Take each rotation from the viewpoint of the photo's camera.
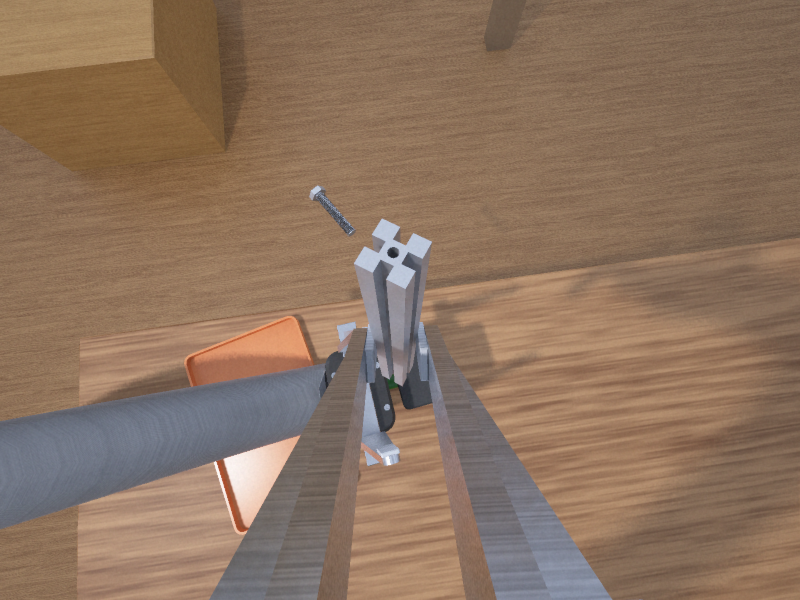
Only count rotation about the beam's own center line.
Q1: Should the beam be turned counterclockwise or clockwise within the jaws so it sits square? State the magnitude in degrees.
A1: counterclockwise, 30°
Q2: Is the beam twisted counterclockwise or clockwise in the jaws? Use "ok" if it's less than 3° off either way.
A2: clockwise
